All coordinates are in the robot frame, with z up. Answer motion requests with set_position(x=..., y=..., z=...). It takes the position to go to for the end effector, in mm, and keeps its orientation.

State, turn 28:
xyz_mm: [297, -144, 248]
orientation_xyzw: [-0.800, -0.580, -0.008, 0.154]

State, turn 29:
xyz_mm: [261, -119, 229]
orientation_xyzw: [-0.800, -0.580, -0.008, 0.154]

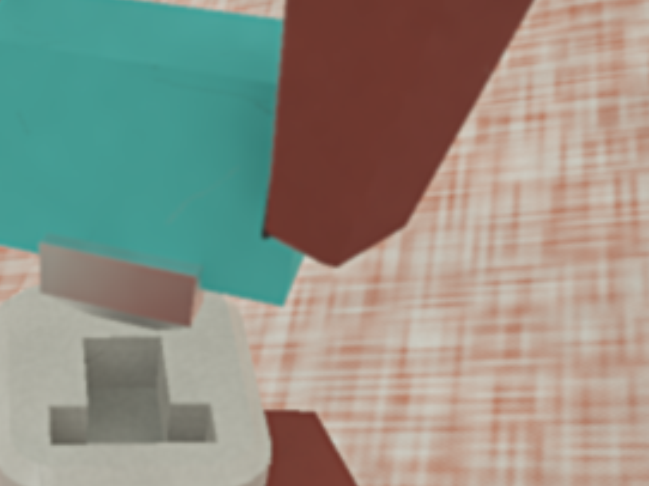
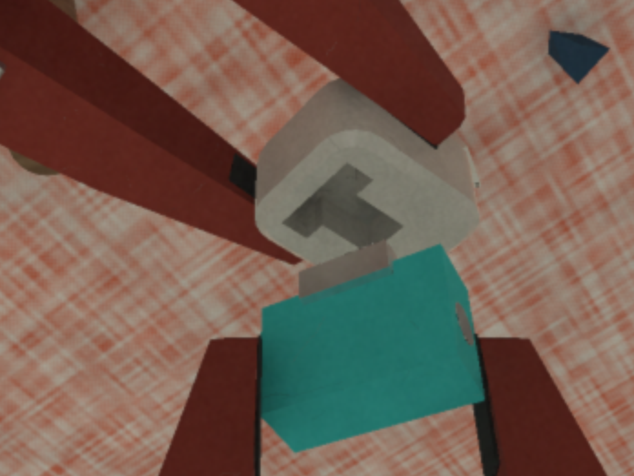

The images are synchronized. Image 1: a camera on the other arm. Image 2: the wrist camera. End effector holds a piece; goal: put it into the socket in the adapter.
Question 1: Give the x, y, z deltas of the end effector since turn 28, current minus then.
[-36, 25, -19]
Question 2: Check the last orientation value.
[-0.800, -0.580, -0.008, 0.154]
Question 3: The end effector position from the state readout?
[261, -119, 229]
